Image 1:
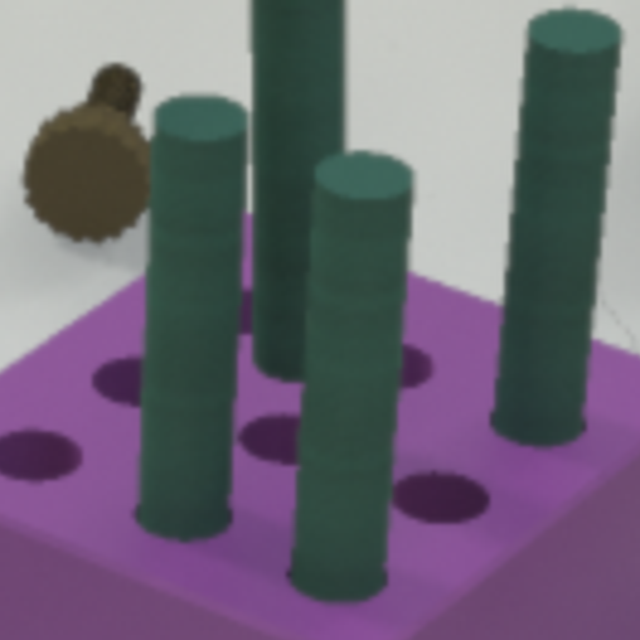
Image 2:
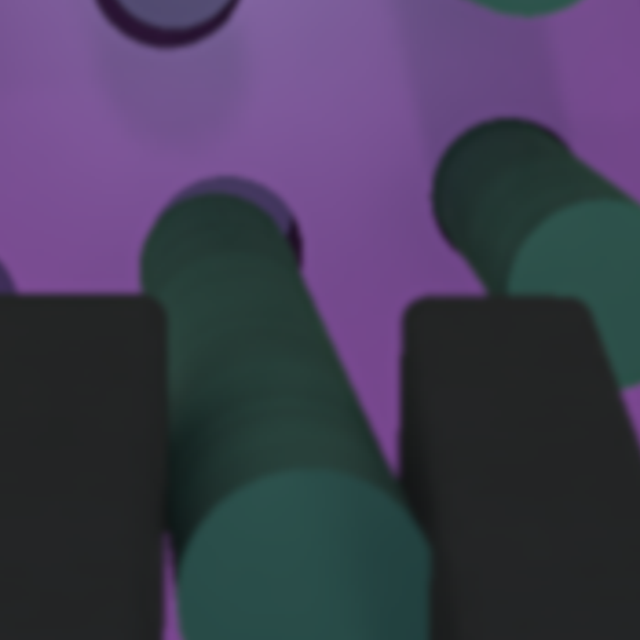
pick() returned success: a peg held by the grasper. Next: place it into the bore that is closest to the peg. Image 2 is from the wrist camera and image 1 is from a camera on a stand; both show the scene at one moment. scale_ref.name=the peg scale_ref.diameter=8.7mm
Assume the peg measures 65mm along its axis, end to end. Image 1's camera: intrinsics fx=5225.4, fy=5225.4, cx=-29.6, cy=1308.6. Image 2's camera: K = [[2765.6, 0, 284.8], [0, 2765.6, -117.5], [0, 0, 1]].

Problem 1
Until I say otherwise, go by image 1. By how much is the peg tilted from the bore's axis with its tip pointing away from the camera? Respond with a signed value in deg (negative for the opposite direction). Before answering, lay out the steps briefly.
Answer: If it were straight, the peg would be seen about 60° from end-on
It's seen about 59° from end-on
Its tail end leans 60 - 59 = 1° towards the camera, so its tip points away from the camera
So: 1
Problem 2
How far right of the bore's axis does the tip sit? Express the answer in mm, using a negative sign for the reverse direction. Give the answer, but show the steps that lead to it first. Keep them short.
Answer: Tip at [299, 359], bore at [287, 438]
Gap along the axis ≈ 8.5 mm
Pushed straight in, it lands at [294, 437]
Its miss has a component of 7.0 px right
Scale that way ≈ 10.56 px/mm
Offset = 7.0 / 10.56 = 0.7 mm
So: 0.7
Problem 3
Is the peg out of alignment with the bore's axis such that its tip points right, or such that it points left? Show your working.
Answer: Tip at [299, 359]
30 mm back along its center line: [299, 68]
If it were straight, that would be at [316, 66]
The difference has a component of 17.7 px left
At about 11.12 px/mm, that's 17.7 / 11.12 = 1.6 mm
Its tail end leans asin(1.6 / 30) = 3° that way, so its tip points right
So: right
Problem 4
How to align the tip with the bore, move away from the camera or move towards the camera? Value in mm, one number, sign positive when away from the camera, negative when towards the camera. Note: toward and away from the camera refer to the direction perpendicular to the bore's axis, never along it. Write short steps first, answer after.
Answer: Tip at [299, 359], bore at [287, 438]
Gap along the axis ≈ 8.5 mm
Pushed straight in, it lands at [294, 437]
Its miss has a component of 1.3 px away from the camera
Scale that way ≈ 5.48 px/mm
Offset = 1.3 / 5.48 = 0.2 mm
So: -0.2
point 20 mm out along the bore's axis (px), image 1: [298, 250]
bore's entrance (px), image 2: [225, 254]
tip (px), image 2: [215, 268]
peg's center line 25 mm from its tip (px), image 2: [239, 356]
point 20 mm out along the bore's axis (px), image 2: [227, 304]
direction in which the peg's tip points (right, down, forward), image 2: [-0.07, -0.03, 1.00]
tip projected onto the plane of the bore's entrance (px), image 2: [215, 248]
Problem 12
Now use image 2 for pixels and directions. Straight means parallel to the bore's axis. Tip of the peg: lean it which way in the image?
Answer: Right
